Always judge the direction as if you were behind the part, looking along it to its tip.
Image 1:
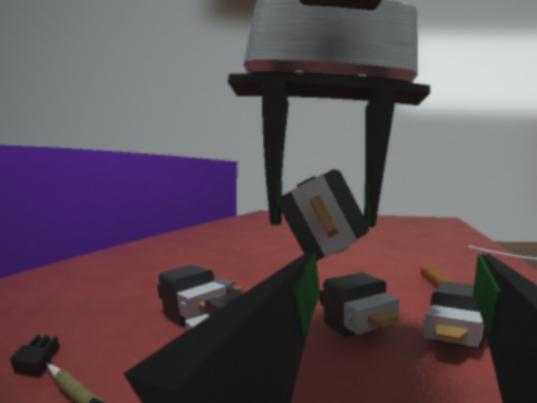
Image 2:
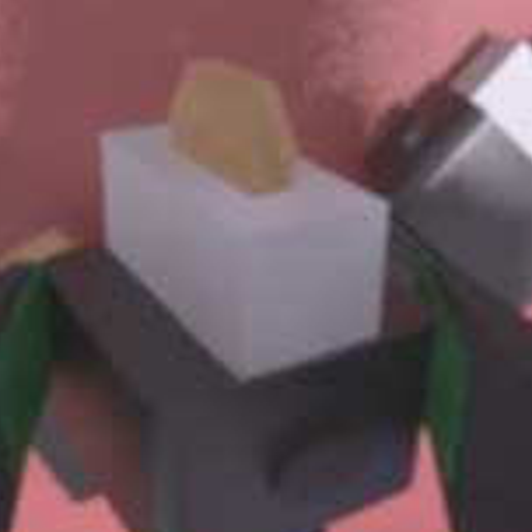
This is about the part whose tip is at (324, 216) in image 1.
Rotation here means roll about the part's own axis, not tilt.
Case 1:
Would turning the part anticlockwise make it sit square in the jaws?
yes
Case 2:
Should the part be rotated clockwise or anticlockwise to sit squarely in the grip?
anticlockwise
